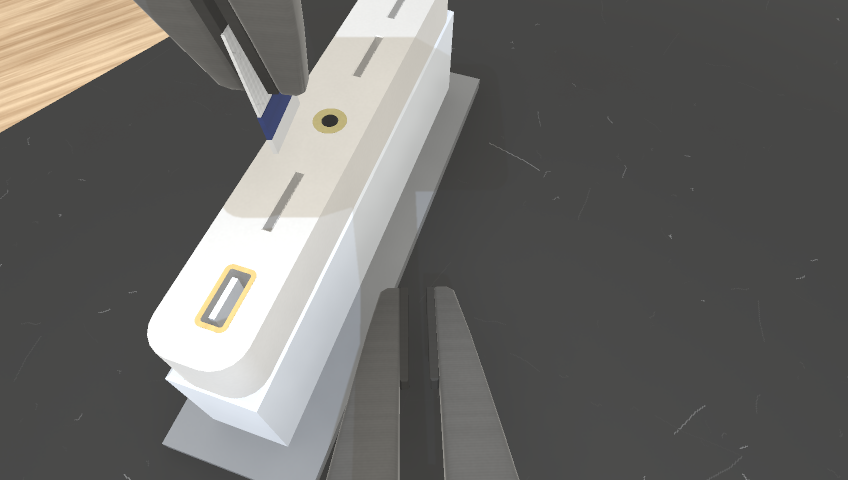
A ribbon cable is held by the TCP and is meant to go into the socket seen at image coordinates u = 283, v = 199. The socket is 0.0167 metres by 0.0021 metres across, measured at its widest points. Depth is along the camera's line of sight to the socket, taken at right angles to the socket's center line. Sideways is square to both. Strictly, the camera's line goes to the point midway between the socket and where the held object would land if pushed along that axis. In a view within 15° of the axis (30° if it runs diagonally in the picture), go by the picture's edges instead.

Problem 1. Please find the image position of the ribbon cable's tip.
(287, 127)
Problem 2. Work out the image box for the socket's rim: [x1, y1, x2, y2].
[261, 171, 303, 230]
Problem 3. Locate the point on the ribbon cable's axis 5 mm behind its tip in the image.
(280, 109)
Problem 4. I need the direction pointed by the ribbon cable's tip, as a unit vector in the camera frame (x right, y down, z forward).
[0.11, 0.59, 0.80]
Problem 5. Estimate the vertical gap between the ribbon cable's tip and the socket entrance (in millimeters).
11 mm
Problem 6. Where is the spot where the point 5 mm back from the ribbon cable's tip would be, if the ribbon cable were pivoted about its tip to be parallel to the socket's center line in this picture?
(282, 111)
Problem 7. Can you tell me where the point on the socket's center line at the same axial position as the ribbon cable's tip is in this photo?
(272, 168)
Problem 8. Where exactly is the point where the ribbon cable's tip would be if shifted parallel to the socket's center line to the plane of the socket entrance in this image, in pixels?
(296, 160)
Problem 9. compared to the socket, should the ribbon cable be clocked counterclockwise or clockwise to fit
clockwise
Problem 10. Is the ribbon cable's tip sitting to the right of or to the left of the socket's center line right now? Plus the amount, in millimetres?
Right, 5 mm
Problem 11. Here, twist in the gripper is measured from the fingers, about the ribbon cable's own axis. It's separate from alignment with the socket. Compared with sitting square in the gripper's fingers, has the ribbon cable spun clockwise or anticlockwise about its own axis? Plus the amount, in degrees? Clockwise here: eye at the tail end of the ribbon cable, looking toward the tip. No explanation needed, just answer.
0 degrees
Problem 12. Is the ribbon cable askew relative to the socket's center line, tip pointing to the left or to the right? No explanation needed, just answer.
Right
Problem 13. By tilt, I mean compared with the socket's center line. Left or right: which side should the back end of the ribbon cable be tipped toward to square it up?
Right
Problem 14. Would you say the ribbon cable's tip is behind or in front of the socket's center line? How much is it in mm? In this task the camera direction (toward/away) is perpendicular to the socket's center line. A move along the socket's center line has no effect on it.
Behind, 10 mm
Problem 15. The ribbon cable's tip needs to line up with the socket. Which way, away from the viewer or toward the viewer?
Toward
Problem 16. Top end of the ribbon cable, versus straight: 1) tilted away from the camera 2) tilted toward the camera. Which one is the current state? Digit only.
1
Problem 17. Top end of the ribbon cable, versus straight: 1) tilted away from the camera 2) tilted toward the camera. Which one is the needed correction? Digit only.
2
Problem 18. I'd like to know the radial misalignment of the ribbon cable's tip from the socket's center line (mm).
11 mm
